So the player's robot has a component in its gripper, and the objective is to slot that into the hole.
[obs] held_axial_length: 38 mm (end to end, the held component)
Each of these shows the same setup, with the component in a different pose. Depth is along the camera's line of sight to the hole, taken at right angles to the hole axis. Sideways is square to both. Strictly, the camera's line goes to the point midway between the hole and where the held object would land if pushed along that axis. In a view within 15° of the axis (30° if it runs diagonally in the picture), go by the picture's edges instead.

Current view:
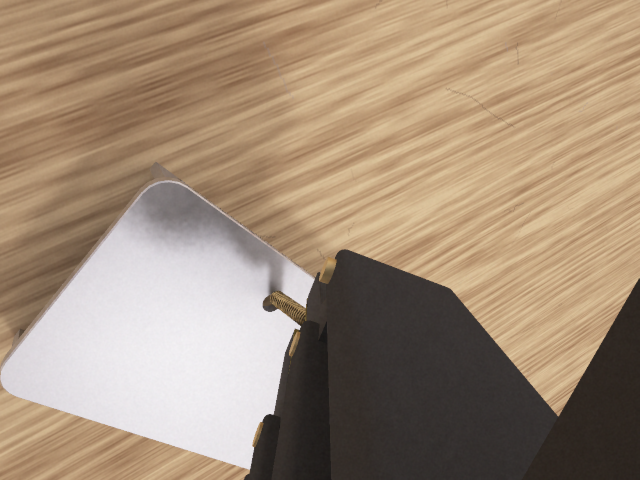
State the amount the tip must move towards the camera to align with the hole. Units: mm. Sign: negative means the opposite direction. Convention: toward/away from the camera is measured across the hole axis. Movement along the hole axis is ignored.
-1.1
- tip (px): (276,297)

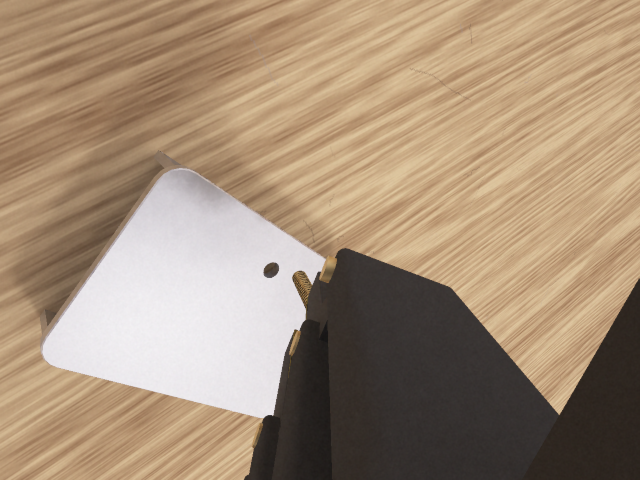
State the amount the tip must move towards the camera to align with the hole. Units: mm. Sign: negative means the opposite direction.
-6.3
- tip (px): (299,277)

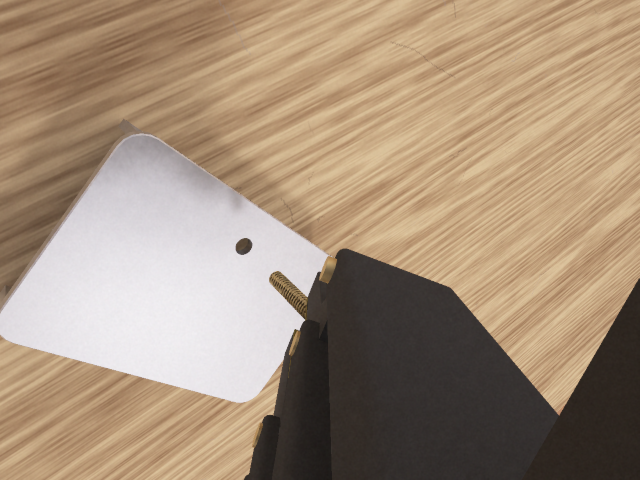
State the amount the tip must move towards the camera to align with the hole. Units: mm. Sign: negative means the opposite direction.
+0.1
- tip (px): (275,277)

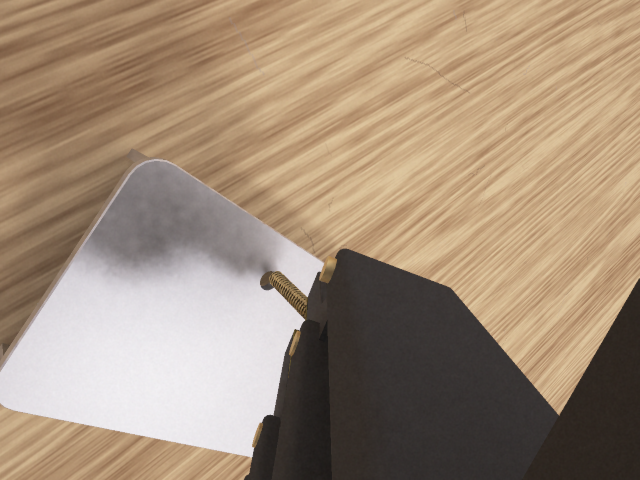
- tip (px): (275,277)

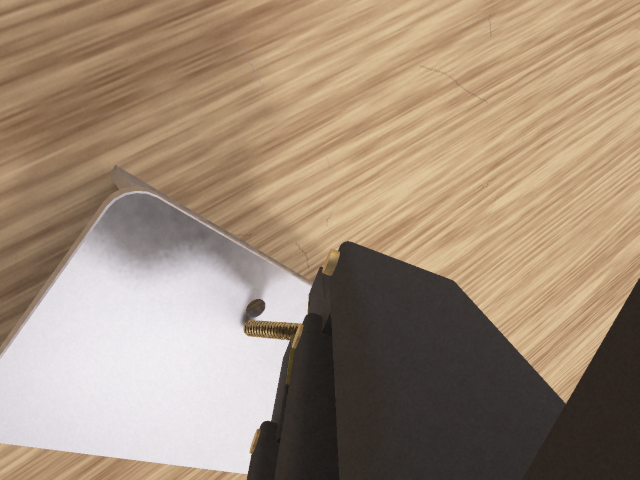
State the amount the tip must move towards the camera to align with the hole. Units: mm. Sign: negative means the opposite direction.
+3.3
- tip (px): (249,328)

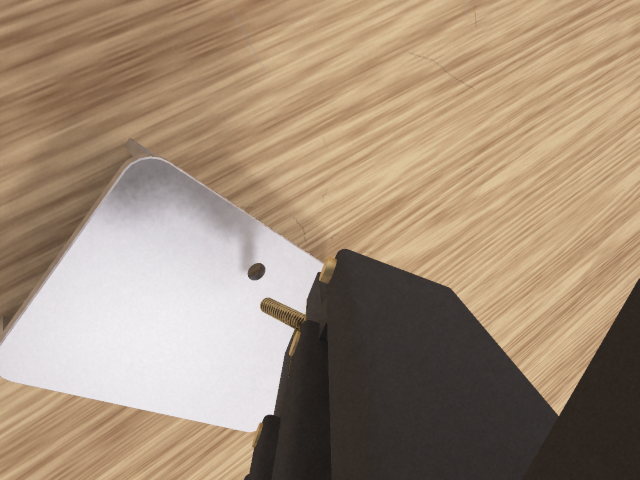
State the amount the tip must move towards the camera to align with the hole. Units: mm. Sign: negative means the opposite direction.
+3.2
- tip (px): (266,304)

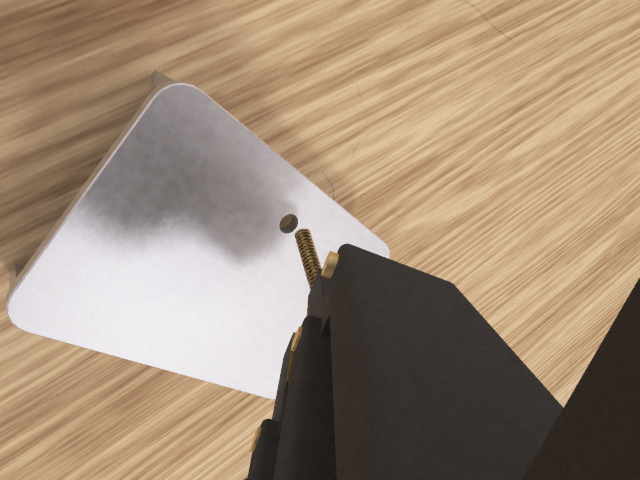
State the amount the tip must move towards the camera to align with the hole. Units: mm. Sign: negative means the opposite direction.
+1.2
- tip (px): (302,232)

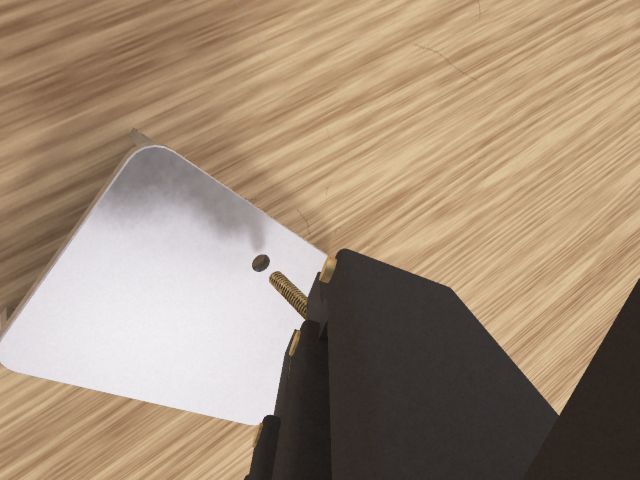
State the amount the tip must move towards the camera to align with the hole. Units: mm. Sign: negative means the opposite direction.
0.0
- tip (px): (275,277)
